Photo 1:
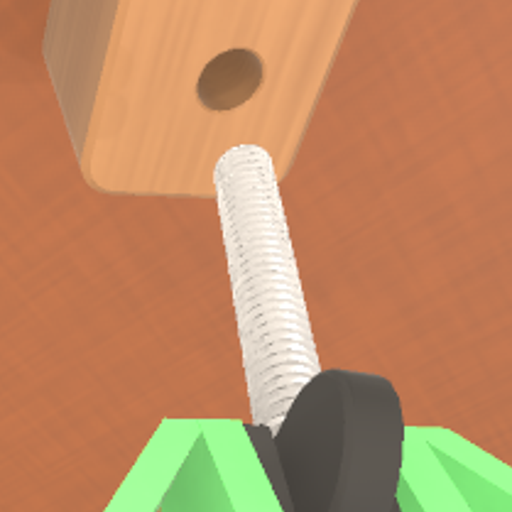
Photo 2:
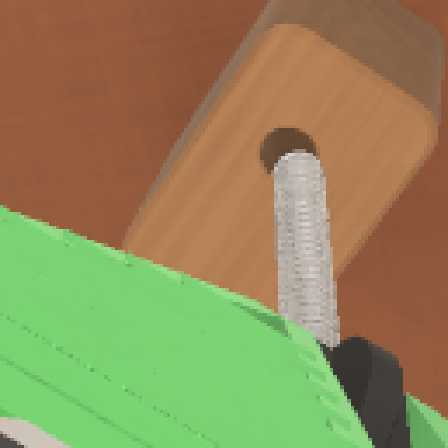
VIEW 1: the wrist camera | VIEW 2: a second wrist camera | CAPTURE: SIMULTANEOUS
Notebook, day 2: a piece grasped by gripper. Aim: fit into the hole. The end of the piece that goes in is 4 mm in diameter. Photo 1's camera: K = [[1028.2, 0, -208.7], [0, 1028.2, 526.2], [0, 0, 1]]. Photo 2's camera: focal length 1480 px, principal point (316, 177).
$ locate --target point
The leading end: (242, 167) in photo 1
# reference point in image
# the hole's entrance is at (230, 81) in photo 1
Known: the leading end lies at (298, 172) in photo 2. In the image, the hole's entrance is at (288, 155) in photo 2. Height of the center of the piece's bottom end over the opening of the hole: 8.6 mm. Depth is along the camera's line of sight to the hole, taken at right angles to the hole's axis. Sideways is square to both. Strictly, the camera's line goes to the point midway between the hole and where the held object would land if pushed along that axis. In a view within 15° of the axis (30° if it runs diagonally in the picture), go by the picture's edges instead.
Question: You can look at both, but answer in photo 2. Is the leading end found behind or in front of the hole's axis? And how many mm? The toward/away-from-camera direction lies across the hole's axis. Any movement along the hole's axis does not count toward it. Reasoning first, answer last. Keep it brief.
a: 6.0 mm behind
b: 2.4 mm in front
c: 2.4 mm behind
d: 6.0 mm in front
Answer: Photo 2: leading end at (298, 172), hole at (288, 155)
Photo 1: leading end at (242, 167), hole at (230, 81)
Let g be the gap along the axis, d the offset away from photo 2's camera, and s the offset to the right in photo 2
s ≈ 1.2 mm
In photo 2 it looks 1.0 mm out along the axis: 0.38 g + 0.93 d - 0.01 s = 1.0
In photo 1 it looks 5.7 mm out along the axis: 0.5 g - 0.77 d - 0.4 s = 5.7
Solving: g = 8.6 mm, d = -2.4 mm
Answer: b

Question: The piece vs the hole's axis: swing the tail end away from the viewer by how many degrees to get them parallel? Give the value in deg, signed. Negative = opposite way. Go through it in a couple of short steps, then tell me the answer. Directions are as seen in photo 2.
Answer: Leading end at (298, 172)
20 mm back along its center line: (307, 307)
If it were straight, that would be at (264, 283)
The difference has a component of 11.1 px away from the viewer
At about 13.37 px/mm, that's 11.1 / 13.37 = 0.8 mm
Its tail end leans asin(0.8 / 20) = 2° that way, so its leading end points toward the viewer
Answer: -2

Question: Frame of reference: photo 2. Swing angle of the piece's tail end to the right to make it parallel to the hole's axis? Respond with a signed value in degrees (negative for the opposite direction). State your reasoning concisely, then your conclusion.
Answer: Leading end at (298, 172)
20 mm back along its center line: (307, 307)
If it were straight, that would be at (264, 283)
The difference has a component of 48.6 px to the right
At about 15.01 px/mm, that's 48.6 / 15.01 = 3.2 mm
Its tail end leans asin(3.2 / 20) = 9° that way, so its leading end points to the left
Answer: -9
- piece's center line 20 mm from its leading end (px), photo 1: (273, 325)
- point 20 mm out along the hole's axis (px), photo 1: (311, 215)
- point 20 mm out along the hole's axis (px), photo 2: (255, 254)
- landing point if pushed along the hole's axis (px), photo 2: (310, 134)
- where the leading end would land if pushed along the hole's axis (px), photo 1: (213, 115)
